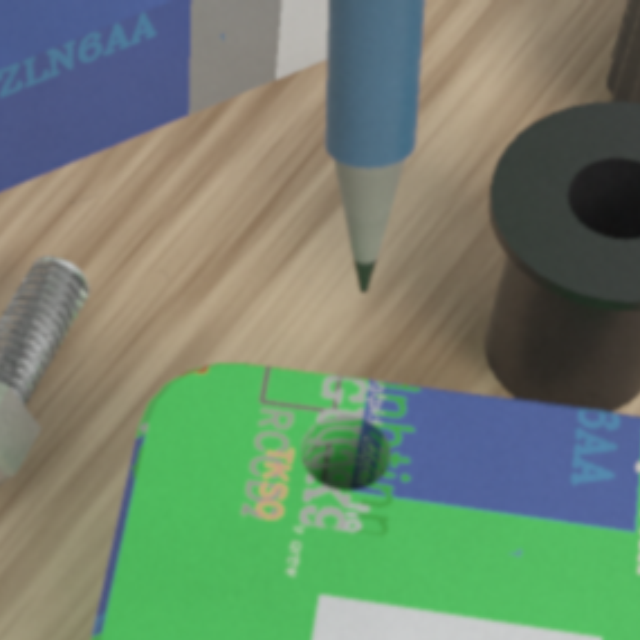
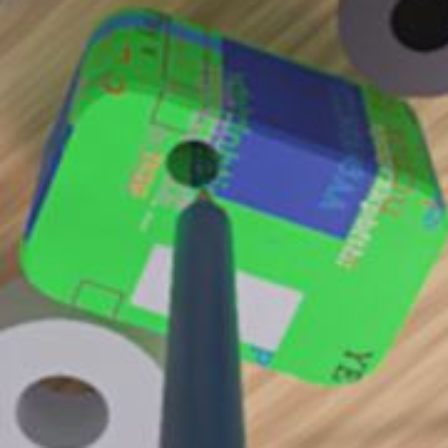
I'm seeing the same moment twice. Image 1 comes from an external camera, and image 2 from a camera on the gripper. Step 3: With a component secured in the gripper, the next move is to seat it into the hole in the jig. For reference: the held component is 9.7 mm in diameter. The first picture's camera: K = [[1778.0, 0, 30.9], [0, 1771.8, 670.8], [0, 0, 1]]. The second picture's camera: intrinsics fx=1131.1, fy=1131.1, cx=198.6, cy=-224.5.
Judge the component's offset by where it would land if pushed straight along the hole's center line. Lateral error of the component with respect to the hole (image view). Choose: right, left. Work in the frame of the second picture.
Right

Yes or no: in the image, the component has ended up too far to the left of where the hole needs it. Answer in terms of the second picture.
No

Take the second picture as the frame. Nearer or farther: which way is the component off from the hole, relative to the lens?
Nearer

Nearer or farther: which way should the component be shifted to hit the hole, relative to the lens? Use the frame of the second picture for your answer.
Farther

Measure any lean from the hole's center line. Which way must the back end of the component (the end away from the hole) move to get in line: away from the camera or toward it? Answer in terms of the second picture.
Away from the camera
